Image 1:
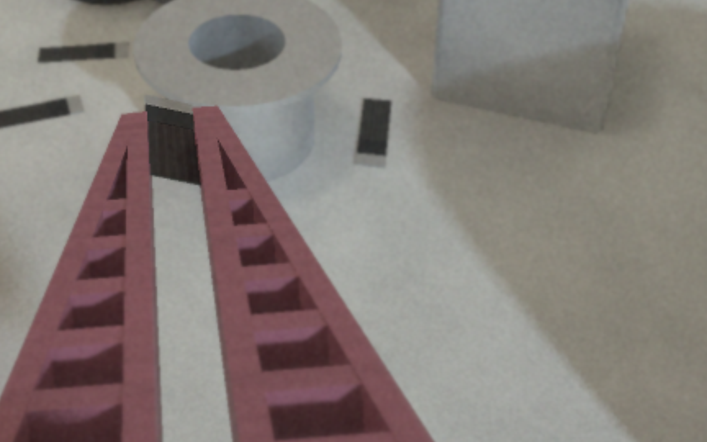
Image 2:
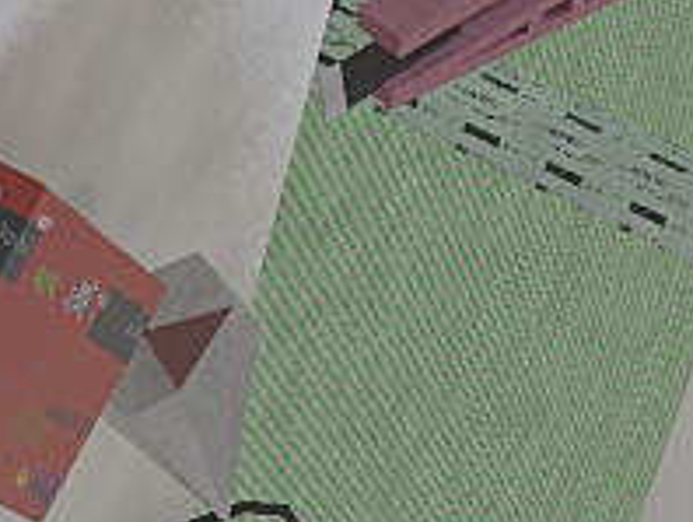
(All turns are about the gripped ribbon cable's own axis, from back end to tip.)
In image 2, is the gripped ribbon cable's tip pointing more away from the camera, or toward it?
Toward
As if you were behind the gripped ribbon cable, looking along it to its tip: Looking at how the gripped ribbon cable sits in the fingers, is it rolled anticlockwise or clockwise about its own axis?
Clockwise
